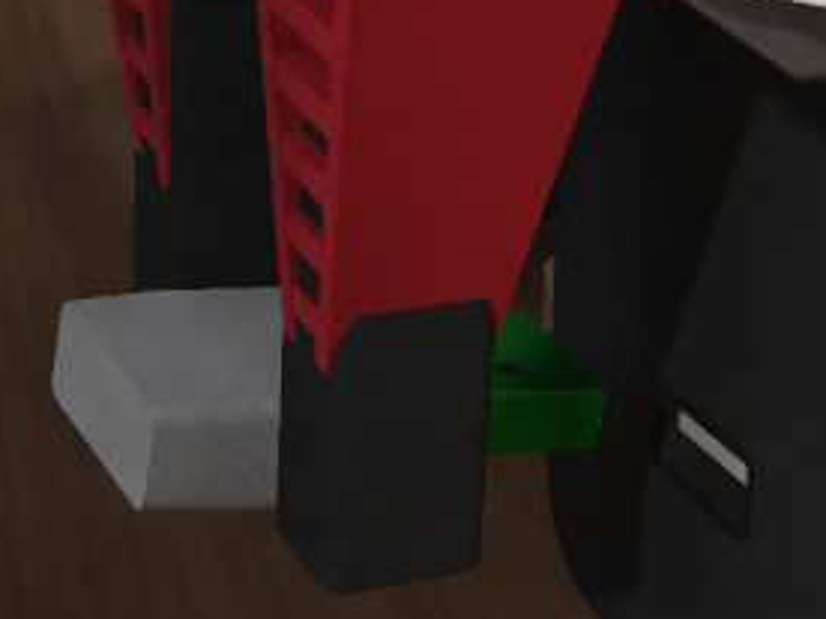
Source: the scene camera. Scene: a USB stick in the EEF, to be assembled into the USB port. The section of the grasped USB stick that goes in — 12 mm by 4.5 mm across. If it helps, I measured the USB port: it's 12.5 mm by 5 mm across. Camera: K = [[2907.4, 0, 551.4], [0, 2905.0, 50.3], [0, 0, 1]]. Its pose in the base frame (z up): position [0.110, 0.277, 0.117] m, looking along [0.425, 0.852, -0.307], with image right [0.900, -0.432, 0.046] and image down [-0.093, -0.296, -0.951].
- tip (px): [561, 379]
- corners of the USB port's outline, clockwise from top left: [661, 392], [748, 465], [743, 532], [657, 456]

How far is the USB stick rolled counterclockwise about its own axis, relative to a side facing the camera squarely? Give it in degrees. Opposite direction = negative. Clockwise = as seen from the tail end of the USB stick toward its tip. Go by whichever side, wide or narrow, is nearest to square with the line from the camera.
-27

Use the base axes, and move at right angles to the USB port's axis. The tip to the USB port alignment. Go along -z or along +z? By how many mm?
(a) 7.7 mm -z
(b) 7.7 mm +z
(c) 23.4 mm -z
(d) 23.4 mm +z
a
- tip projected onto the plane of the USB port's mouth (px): [705, 356]
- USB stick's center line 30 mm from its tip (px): [139, 400]

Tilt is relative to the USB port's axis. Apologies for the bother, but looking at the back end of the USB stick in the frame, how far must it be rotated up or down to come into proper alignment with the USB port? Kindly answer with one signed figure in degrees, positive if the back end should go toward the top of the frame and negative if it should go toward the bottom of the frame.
-5°

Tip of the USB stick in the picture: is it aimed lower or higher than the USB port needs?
lower

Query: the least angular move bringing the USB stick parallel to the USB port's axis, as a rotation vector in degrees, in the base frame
[0, -7, -2]
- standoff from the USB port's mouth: 11.0 mm
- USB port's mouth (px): [701, 460]

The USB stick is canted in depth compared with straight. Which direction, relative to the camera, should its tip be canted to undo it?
Toward the camera

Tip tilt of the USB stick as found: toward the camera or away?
As found, the tip is tilted 5° away from the camera.

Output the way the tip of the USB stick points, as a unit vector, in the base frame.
[0.99, 0.04, -0.12]
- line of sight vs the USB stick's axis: 60 degrees

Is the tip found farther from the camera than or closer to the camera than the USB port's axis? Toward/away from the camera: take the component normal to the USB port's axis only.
closer

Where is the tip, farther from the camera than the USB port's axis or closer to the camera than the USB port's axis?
closer

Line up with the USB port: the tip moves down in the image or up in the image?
down

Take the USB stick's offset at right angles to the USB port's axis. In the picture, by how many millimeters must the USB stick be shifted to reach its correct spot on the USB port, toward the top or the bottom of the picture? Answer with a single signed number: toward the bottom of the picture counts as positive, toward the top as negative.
+7.0 mm
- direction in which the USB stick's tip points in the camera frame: [0.87, 0.01, 0.49]
